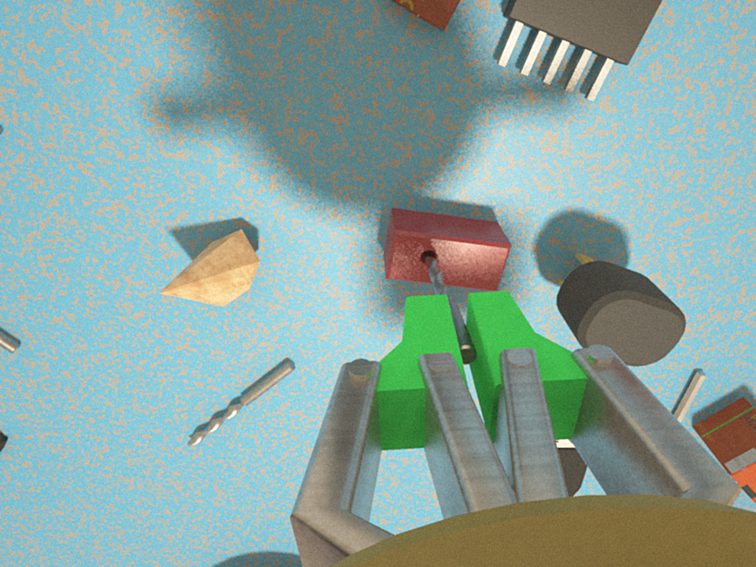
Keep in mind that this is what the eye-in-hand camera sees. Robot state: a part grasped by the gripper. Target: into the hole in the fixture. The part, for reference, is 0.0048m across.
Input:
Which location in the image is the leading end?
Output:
[432, 260]
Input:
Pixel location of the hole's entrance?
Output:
[428, 258]
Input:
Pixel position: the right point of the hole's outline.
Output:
[436, 256]
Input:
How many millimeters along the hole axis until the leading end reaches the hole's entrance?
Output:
1.9 mm
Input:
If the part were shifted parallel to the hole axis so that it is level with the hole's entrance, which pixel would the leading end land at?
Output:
[431, 257]
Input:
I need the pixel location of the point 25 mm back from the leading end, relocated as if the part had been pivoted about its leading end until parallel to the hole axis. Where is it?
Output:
[441, 297]
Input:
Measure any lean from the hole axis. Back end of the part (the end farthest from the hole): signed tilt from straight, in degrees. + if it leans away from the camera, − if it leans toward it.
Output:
-8.0°
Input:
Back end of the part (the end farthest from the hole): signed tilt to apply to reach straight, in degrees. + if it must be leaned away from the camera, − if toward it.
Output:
8.0°
